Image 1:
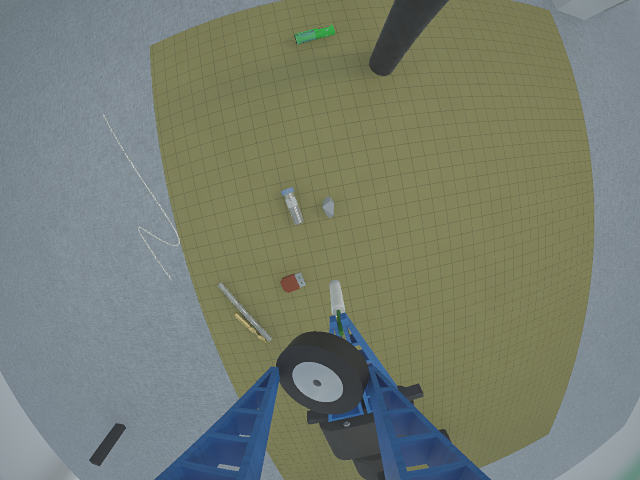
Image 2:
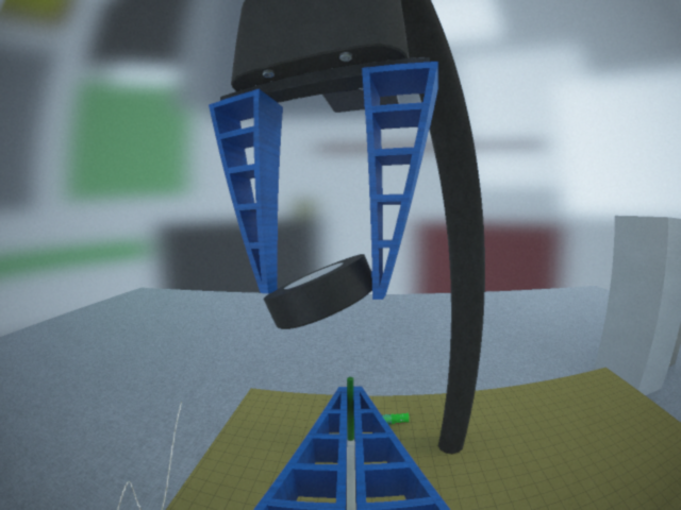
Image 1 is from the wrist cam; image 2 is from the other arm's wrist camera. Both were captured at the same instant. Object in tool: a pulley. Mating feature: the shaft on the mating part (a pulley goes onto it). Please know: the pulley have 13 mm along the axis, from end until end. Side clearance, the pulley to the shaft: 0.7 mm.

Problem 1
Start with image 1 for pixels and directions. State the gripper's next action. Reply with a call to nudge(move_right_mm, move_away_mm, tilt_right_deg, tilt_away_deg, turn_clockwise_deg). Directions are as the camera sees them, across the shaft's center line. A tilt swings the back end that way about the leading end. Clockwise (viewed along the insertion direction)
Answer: nudge(9.5, -1.1, 22, -4, 0)
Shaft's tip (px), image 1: [341, 333]
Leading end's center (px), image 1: [326, 366]
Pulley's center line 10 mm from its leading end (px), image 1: [319, 378]
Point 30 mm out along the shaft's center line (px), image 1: [344, 359]
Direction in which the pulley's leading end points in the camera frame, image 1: [0.38, -0.24, 0.89]
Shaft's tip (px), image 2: [350, 378]
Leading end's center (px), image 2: [326, 304]
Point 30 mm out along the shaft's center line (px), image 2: [349, 314]
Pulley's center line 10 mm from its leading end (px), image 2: [316, 283]
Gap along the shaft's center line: 34.3 mm
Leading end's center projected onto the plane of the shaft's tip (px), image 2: [329, 377]
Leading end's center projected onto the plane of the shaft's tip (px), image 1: [326, 336]
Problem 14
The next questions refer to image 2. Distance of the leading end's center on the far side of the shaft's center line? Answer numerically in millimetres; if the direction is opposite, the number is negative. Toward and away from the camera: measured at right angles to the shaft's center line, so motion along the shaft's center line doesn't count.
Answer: 1.2
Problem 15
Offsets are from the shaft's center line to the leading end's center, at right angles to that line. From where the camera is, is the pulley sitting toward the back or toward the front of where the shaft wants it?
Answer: back
